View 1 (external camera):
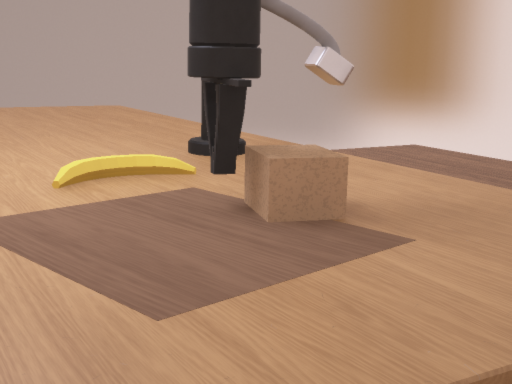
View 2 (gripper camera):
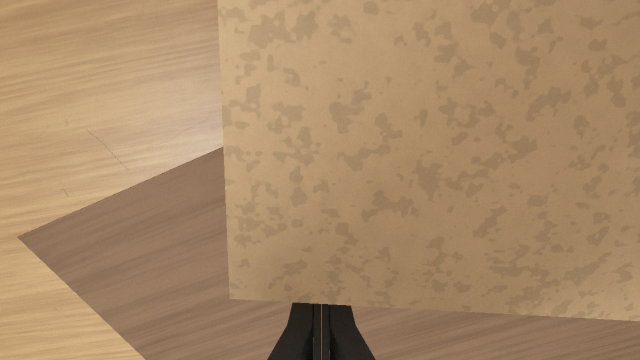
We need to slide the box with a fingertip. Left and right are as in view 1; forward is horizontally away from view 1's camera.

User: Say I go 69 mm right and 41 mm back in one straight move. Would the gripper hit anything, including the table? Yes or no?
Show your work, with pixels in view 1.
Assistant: Path of the gripper's tip: (223, 173) to (295, 182)
Height above the table: 35 mm to 35 mm
After 22 mm, a finger hits the box at (257, 152).
Answer: Yes
